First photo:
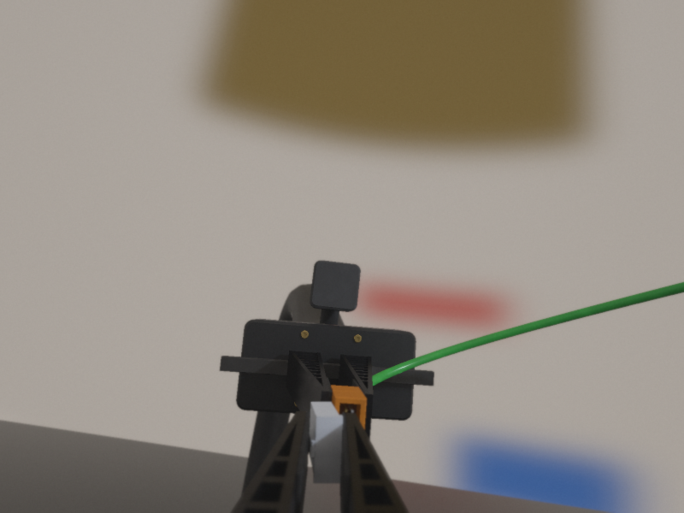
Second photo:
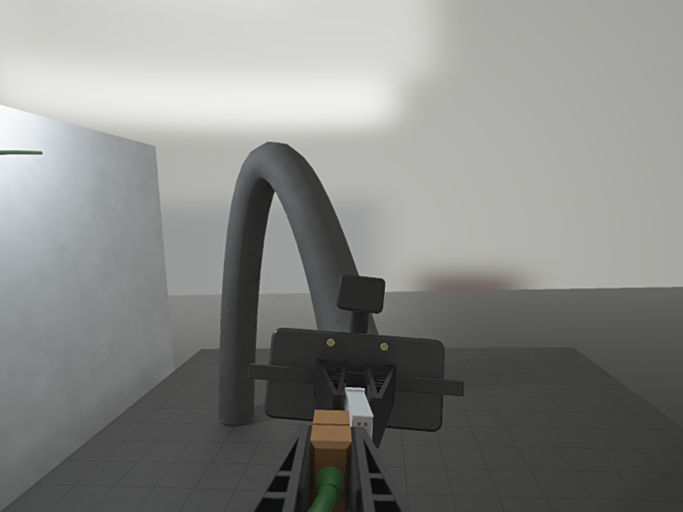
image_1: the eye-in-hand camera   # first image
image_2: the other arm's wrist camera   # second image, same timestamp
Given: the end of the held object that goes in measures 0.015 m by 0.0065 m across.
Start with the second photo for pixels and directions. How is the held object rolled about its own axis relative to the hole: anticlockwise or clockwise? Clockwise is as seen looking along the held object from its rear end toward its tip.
anticlockwise
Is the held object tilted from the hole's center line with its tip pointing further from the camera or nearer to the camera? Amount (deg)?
1° further
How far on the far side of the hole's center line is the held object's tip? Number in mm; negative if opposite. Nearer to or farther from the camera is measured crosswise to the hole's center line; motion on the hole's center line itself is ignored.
0.5
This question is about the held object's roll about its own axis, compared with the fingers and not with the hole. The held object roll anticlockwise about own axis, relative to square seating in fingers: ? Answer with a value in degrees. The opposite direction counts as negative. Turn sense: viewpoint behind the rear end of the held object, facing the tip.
0
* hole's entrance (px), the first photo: [348, 428]
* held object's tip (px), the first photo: [319, 426]
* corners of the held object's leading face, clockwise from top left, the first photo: [310, 401], [330, 401], [329, 450], [308, 451]
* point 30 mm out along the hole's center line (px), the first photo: [359, 459]
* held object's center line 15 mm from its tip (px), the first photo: [324, 438]
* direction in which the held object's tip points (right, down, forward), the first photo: [-0.14, 0.15, 0.98]
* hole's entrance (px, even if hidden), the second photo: [331, 441]
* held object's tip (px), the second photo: [361, 440]
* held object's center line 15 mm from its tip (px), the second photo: [356, 421]
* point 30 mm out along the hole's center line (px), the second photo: [332, 407]
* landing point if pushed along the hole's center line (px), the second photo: [361, 441]
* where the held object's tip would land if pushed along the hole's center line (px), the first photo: [319, 425]
